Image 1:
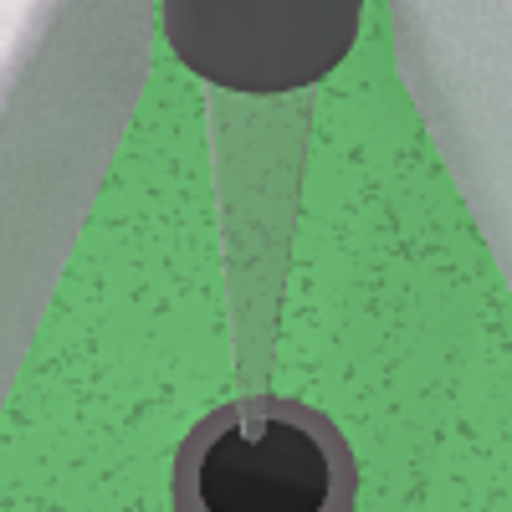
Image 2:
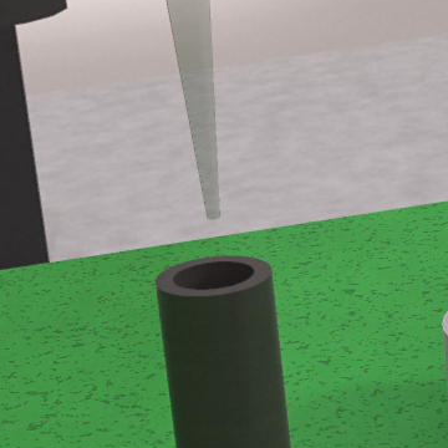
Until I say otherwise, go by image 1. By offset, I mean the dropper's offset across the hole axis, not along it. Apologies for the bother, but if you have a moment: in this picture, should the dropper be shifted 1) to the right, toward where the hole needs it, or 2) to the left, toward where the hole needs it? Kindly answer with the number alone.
1

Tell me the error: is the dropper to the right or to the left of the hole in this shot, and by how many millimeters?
To the left, 1.1 millimeters
